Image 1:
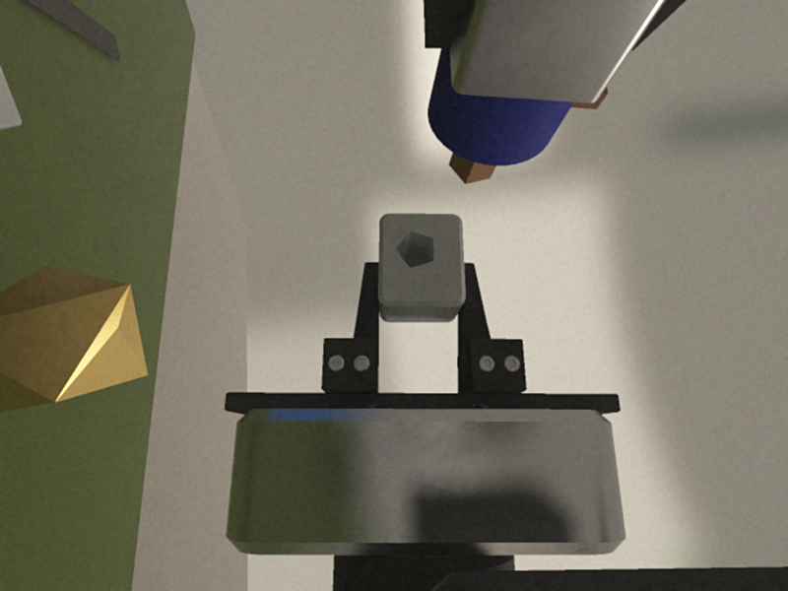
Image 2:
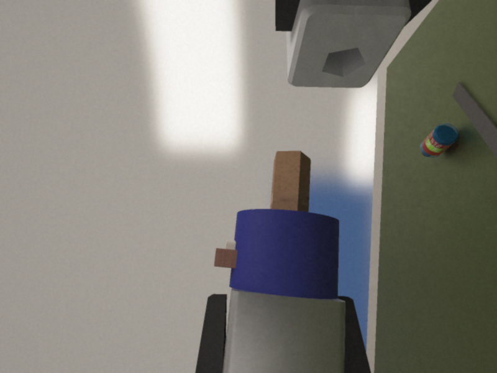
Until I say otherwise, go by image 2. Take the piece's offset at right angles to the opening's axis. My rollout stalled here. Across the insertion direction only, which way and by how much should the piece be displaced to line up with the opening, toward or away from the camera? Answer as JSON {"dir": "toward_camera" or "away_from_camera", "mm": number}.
{"dir": "toward_camera", "mm": 12.1}
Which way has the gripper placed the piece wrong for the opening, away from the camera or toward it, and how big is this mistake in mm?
Away from the camera, 12.1 mm.
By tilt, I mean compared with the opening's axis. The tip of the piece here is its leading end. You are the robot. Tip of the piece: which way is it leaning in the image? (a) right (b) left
a
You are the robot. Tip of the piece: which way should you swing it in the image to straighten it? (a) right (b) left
b
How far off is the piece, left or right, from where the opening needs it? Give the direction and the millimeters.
18.9 mm left
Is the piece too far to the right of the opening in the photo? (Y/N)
N
